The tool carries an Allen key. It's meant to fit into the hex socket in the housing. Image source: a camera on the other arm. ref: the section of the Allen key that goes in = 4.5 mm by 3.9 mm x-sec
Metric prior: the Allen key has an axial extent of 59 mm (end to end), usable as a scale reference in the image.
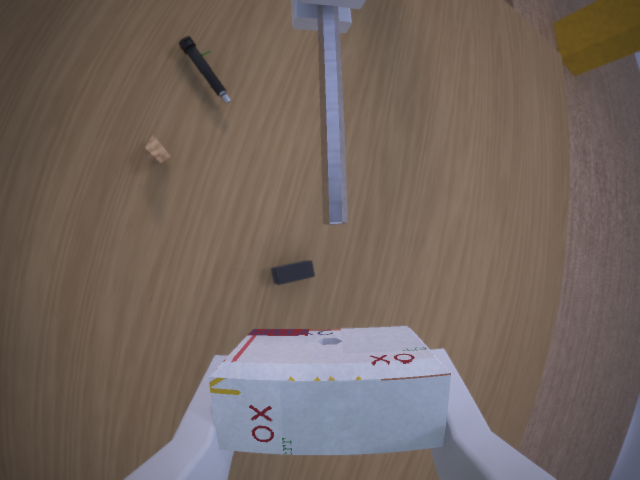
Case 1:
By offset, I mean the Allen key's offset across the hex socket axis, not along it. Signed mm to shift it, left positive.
1.6 mm
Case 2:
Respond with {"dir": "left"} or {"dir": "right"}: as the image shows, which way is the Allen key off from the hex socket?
{"dir": "right"}
